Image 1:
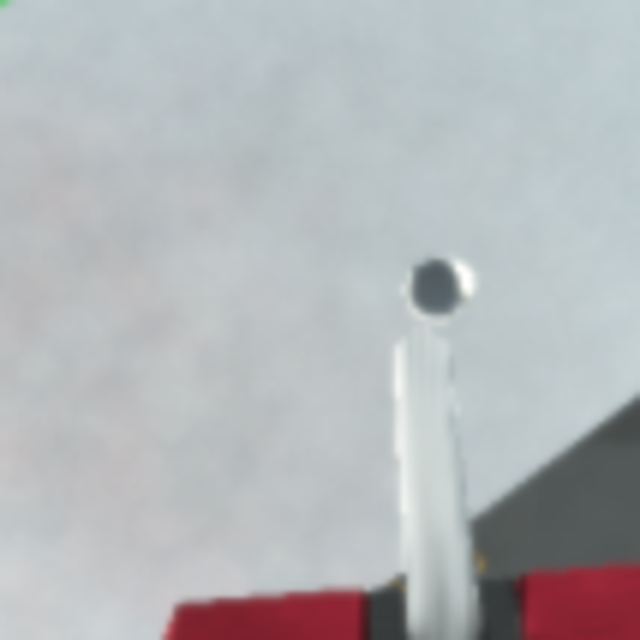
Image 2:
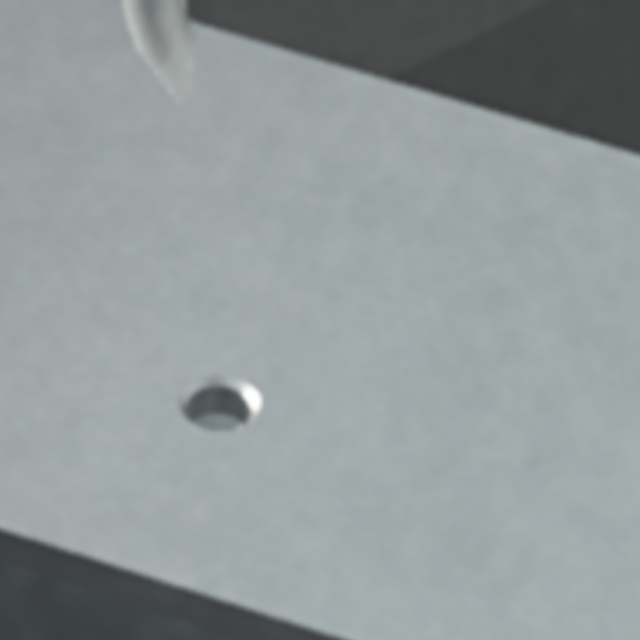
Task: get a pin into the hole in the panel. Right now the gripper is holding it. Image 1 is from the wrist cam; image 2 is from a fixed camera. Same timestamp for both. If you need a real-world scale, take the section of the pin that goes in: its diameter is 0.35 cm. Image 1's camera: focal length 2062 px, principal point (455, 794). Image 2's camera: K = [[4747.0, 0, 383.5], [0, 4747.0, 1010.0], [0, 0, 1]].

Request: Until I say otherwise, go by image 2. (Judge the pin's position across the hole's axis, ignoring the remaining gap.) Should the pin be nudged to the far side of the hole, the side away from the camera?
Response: No
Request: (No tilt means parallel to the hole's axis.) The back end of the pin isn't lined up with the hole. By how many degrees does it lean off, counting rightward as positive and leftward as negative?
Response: -14°
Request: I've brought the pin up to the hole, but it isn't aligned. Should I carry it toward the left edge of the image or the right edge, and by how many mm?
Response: The right edge, 3 mm
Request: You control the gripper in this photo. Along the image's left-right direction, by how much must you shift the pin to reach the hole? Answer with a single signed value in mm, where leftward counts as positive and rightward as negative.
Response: -3 mm
